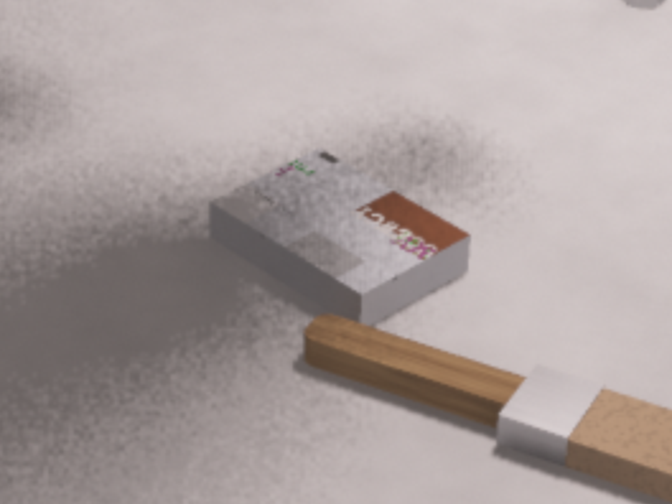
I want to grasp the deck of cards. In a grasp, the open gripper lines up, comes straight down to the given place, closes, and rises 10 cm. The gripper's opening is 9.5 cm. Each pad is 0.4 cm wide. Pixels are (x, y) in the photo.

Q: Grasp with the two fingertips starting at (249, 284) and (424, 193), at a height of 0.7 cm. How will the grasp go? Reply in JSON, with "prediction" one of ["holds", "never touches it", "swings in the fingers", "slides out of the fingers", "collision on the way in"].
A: {"prediction": "holds"}
